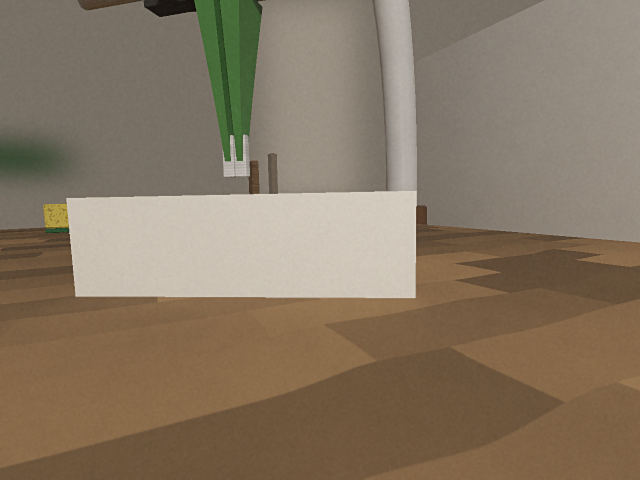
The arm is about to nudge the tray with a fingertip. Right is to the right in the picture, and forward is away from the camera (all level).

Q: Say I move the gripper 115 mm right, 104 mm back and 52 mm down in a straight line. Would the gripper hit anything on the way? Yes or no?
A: Yes
